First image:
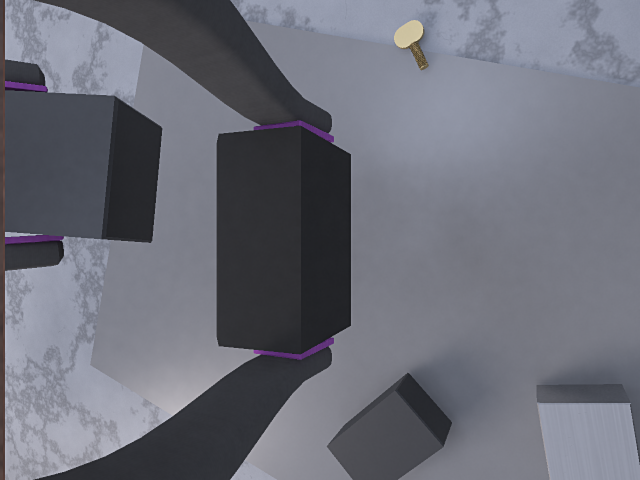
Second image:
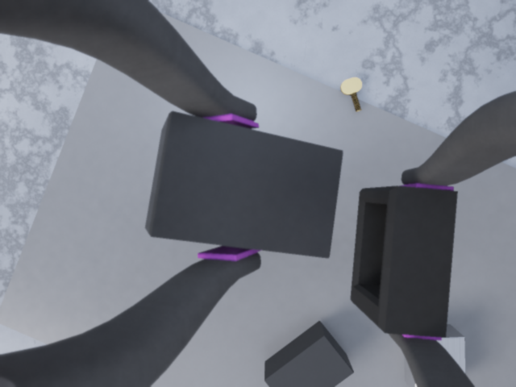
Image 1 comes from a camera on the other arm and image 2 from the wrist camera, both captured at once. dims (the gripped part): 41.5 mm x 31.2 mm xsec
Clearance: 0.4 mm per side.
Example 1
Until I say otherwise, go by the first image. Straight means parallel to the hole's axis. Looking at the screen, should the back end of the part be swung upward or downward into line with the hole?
downward

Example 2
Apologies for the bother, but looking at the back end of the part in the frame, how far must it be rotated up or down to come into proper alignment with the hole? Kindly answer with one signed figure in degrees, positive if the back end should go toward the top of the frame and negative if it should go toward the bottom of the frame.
-6°

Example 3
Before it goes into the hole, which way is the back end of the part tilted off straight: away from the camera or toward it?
The back end is tilted 16° toward the camera.

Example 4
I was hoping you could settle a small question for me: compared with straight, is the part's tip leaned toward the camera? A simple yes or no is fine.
No

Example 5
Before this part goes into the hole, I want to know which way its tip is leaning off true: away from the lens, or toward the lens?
Away from the lens

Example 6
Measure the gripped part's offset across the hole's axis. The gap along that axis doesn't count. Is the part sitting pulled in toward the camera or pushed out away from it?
Pulled in toward the camera, 17.7 mm.

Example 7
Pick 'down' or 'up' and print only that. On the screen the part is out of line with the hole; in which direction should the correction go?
down

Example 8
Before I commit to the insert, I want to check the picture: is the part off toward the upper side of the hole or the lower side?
It's off toward the upper side in the picture.

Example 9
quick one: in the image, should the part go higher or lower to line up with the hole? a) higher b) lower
b
